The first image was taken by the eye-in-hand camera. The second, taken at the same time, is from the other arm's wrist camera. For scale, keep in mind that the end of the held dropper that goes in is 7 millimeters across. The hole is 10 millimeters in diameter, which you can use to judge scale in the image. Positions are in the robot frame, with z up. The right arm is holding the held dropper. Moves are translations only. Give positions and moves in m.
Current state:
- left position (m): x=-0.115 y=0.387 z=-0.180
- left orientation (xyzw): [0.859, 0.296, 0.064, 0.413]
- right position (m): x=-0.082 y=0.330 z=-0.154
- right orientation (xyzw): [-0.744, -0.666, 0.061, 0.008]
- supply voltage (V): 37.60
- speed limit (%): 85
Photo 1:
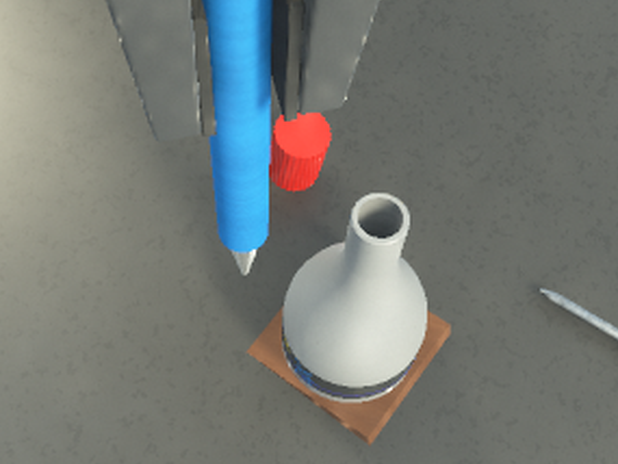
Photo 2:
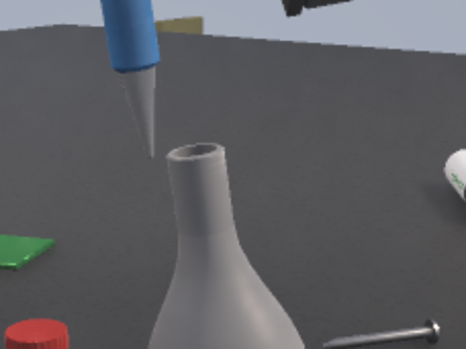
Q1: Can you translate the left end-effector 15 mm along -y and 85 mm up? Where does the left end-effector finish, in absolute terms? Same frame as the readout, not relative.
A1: x=-0.115 y=0.372 z=-0.095

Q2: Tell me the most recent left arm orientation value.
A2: [0.859, 0.296, 0.064, 0.413]
